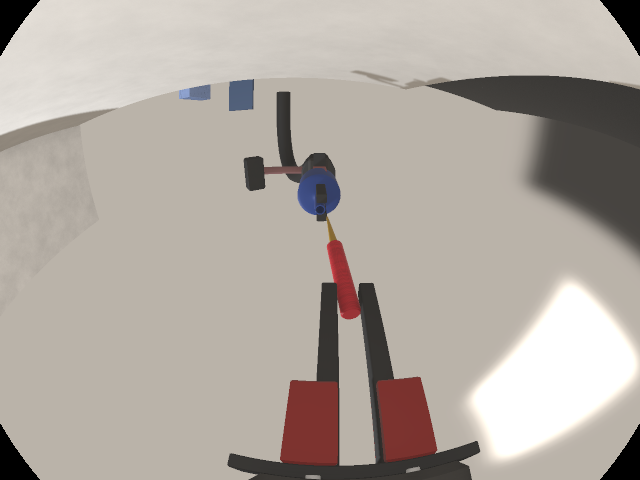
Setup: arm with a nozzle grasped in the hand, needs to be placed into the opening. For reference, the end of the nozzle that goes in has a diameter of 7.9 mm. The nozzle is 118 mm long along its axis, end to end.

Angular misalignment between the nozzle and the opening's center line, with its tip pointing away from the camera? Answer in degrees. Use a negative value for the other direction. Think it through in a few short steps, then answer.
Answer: Tip at (327, 216)
50 mm back along its center line: (335, 248)
If it were straight, that would be at (330, 240)
The difference has a component of 8.5 px further from the camera
At about 1.03 px/mm, that's 8.5 / 1.03 = 8.3 mm
Its tail end leans asin(8.3 / 50) = 10° that way, so its tip points nearer to the camera
Answer: -10
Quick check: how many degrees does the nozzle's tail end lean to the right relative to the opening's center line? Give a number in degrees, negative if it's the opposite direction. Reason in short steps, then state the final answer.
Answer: Tip at (327, 216)
50 mm back along its center line: (335, 248)
If it were straight, that would be at (330, 240)
The difference has a component of 4.0 px to the right
At about 1.19 px/mm, that's 4.0 / 1.19 = 3.4 mm
Its tail end leans asin(3.4 / 50) = 4° that way, so its tip points to the left
Answer: 4
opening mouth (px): (320, 209)
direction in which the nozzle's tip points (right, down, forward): [-0.11, -0.61, 0.78]
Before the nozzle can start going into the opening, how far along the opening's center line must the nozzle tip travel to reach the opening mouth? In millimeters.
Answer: Hard to tell from this far: roughly 15 to 41 mm. A closer look would help.
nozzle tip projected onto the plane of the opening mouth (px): (326, 209)
